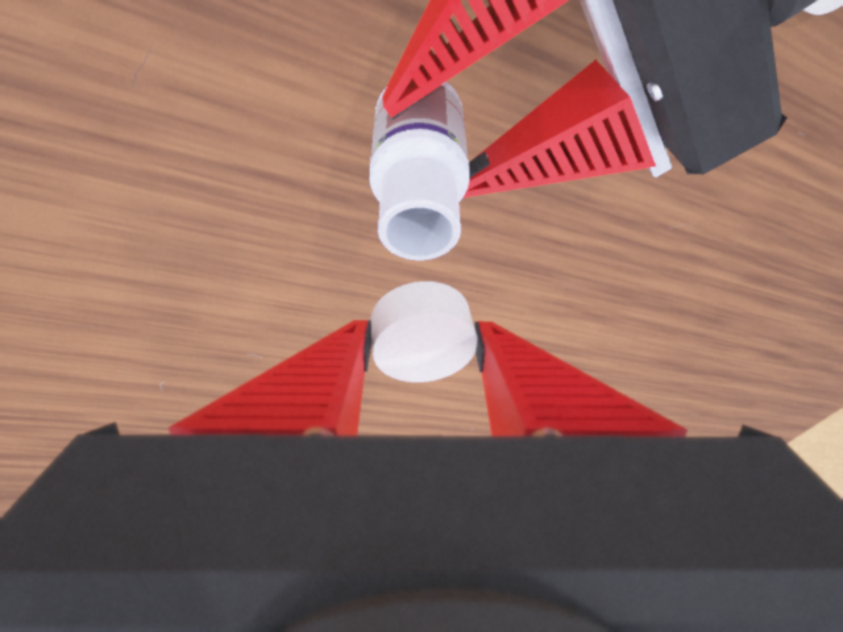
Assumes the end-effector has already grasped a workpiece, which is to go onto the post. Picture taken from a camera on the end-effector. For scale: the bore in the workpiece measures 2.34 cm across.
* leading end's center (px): [420, 318]
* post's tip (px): [419, 233]
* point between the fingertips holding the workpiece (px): [422, 331]
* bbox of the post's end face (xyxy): [379, 202, 458, 259]
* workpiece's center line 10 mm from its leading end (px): [424, 345]
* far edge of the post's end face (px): [419, 259]
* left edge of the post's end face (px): [380, 233]
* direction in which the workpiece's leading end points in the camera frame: [-0.13, -0.71, 0.69]
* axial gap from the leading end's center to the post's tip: 14 mm
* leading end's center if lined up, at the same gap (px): [419, 274]
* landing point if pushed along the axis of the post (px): [420, 278]

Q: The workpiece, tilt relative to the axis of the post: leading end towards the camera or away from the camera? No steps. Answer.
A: away

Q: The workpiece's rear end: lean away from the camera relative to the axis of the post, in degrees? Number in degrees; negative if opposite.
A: -8

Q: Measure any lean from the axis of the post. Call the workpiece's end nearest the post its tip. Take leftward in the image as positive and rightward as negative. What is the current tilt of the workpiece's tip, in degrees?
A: 7°

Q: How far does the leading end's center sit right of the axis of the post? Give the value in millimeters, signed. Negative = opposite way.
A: 0

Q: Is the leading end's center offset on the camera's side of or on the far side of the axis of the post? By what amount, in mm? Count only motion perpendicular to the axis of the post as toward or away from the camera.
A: far side, 19 mm
